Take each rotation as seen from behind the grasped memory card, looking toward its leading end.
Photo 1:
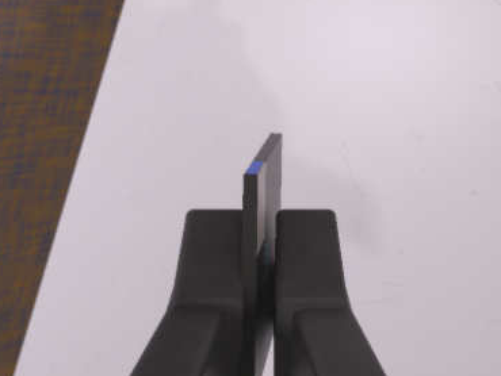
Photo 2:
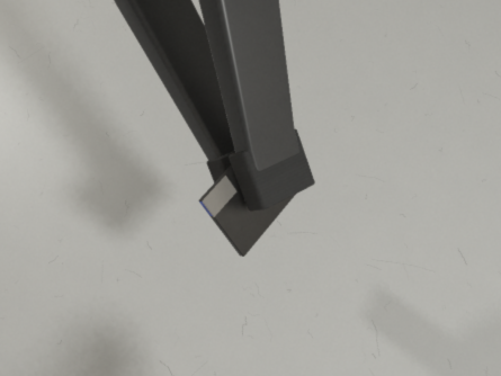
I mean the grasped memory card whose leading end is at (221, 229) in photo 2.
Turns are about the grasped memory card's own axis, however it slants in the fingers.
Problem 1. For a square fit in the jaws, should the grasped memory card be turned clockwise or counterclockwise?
clockwise
